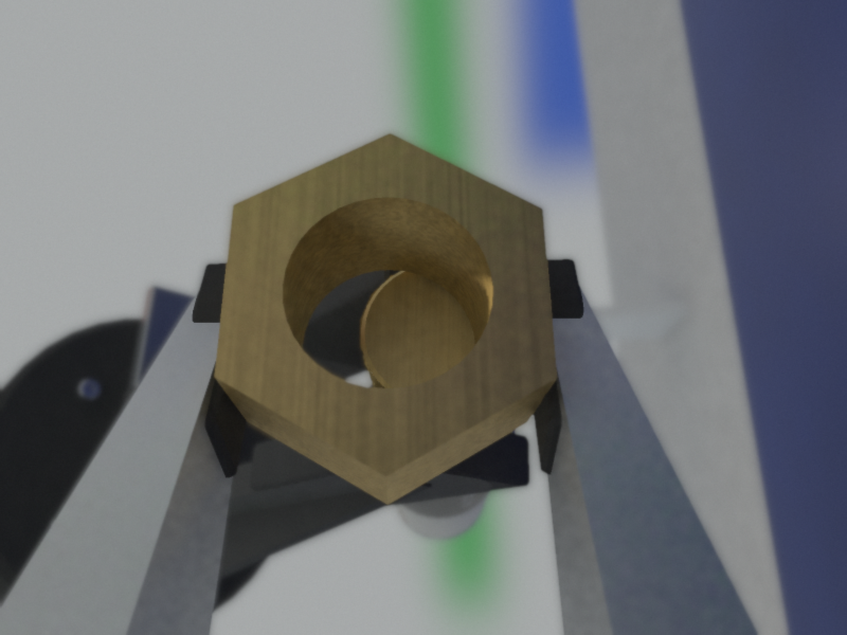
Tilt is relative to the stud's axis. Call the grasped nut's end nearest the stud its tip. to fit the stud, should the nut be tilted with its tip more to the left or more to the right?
right
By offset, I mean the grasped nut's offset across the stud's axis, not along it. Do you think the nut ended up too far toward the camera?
Yes
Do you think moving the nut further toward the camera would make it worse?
Yes
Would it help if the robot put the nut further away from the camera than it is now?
Yes
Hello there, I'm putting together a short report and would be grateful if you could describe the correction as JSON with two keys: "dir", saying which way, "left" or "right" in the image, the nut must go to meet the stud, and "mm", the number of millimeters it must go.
{"dir": "right", "mm": 6.1}
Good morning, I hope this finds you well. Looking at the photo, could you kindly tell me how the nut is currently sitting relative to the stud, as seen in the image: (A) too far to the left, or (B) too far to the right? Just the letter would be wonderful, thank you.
A
